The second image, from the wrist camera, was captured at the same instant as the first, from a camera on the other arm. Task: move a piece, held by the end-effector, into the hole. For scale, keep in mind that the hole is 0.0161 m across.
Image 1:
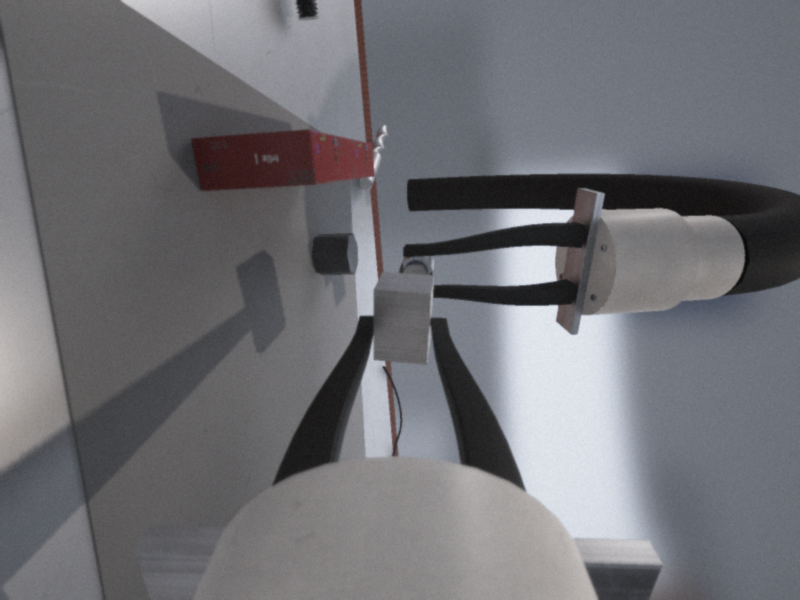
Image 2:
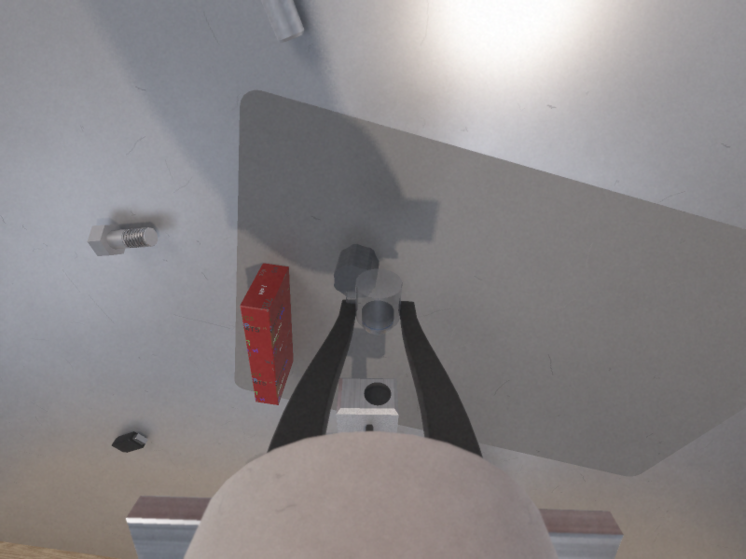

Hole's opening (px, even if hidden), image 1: (407, 315)
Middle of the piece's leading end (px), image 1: (414, 276)
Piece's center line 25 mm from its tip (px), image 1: (418, 263)
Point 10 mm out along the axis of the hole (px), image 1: (409, 307)
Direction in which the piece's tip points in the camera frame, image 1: [-0.12, 0.38, -0.92]
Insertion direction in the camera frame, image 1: [-0.12, 0.38, -0.92]
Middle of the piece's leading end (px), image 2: (377, 323)
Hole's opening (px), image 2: (377, 393)
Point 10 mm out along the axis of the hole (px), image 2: (377, 383)
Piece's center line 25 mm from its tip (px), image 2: (378, 285)
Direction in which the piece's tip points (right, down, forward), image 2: [-0.02, 0.78, 0.62]
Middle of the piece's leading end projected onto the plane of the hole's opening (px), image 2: (375, 391)
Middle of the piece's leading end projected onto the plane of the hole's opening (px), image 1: (404, 313)
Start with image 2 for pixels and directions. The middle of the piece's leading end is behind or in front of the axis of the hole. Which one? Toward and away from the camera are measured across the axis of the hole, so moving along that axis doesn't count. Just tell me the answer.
Behind
